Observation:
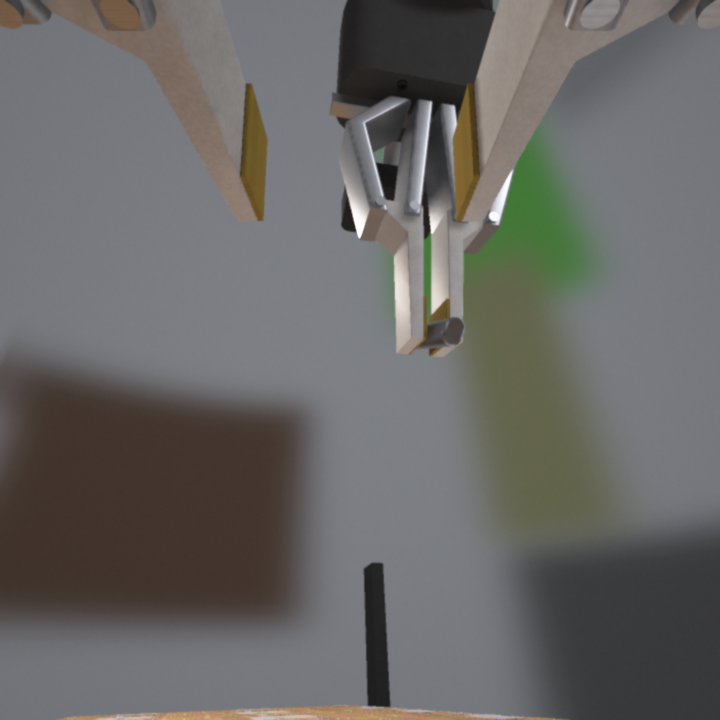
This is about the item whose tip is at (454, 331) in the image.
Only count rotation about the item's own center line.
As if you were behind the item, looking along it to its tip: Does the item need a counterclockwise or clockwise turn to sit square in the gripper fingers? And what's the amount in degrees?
clockwise, 15°
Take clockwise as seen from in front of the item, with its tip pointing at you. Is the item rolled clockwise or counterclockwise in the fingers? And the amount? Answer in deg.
clockwise, 15°
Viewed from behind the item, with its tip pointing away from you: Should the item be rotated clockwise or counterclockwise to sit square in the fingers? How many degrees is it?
clockwise, 15°
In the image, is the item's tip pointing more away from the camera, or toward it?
toward
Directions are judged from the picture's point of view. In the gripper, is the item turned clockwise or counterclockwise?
clockwise
